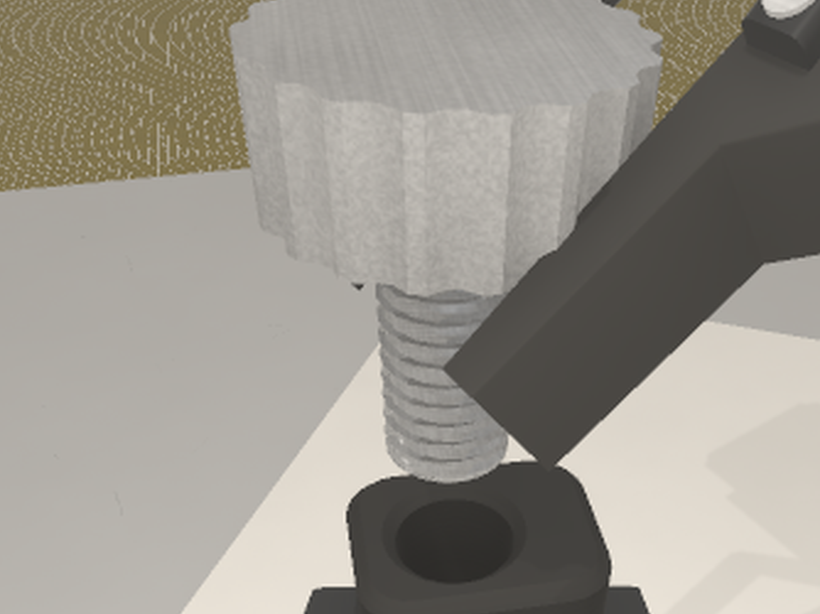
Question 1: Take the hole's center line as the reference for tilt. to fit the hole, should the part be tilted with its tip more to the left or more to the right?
right

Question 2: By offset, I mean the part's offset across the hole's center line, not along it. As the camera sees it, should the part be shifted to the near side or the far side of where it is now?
the near side
